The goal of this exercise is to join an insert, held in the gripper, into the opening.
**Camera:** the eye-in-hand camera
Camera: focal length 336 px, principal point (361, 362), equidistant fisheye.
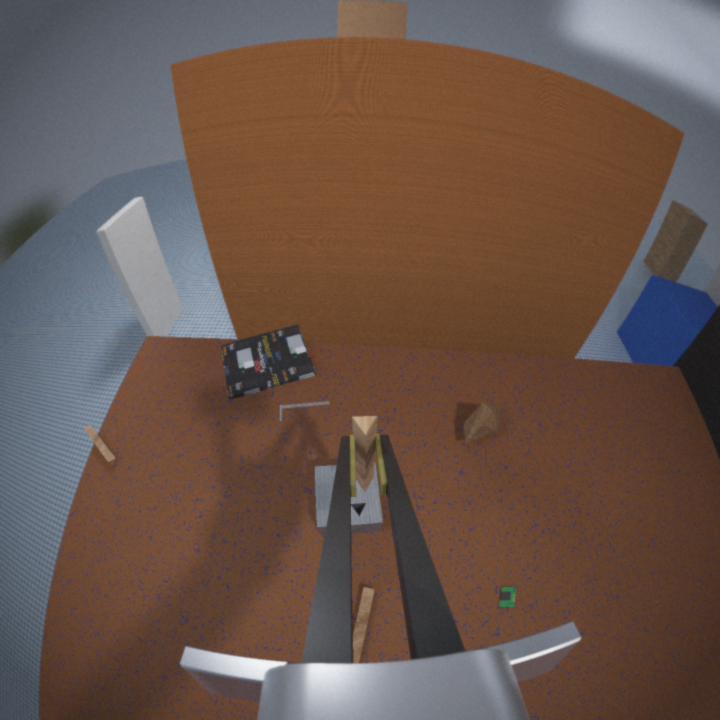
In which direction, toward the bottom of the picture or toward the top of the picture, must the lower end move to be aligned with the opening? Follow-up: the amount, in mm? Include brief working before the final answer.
Lower end at (364, 483), opening at (358, 507)
Gap along the axis ≈ 79.1 mm
Pushed straight in, it lands at (362, 513)
Its miss has a component of 5.6 px toward the bottom of the picture
Scale that way ≈ 1.1 px/mm
Offset = 5.6 / 1.1 = 5.1 mm
So: up, 5.1 mm
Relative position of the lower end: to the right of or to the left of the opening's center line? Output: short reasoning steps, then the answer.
Lower end at (364, 483), opening at (358, 507)
Gap along the axis ≈ 79.1 mm
Pushed straight in, it lands at (362, 513)
Its miss has a component of 3.4 px right
Scale that way ≈ 1.18 px/mm
Offset = 3.4 / 1.18 = 2.9 mm
So: right
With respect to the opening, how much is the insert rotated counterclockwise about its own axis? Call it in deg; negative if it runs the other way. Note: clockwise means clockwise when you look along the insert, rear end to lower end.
-3
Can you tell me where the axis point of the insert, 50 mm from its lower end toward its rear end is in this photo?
(364, 450)
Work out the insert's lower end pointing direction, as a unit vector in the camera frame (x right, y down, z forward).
[0.01, 0.65, 0.76]
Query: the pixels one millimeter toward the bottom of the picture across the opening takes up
1.1
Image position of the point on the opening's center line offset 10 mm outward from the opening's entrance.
(358, 504)
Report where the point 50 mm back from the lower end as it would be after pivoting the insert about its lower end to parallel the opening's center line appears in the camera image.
(367, 451)
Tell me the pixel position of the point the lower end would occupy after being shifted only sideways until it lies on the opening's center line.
(360, 476)
